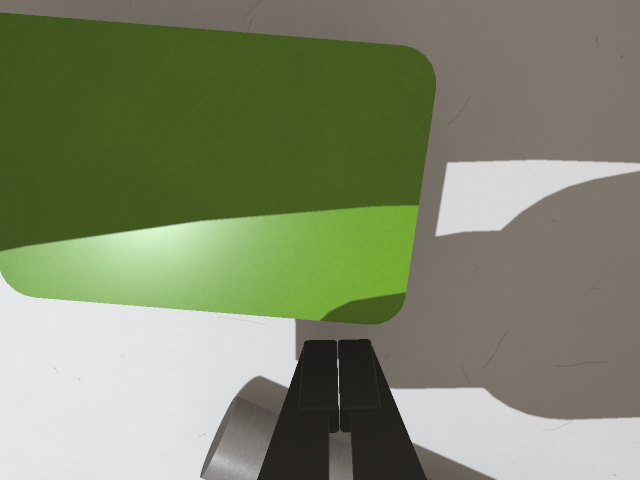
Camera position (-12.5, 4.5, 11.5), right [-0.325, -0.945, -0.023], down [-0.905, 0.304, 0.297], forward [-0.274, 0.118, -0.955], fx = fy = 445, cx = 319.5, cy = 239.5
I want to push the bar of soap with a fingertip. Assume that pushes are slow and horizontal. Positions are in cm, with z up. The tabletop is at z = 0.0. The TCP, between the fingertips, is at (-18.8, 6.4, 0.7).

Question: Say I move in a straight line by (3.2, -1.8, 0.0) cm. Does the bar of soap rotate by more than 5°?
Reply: Yes.

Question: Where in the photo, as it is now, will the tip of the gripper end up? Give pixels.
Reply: (366, 222)

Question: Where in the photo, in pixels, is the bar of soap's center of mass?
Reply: (217, 173)
